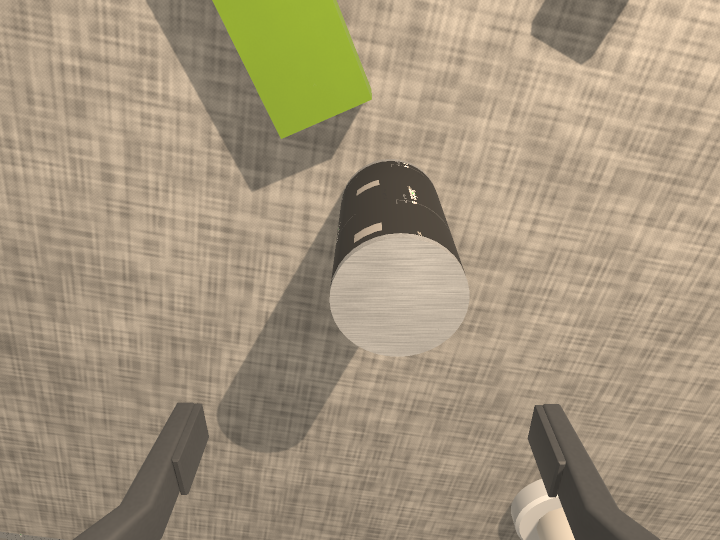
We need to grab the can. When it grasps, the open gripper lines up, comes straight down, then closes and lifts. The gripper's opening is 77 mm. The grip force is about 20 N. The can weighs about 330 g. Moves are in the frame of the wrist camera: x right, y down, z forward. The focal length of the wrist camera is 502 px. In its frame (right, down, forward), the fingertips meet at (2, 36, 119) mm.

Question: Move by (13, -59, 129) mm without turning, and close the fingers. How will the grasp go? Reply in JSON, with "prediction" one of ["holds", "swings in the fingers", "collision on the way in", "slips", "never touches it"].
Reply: {"prediction": "slips"}
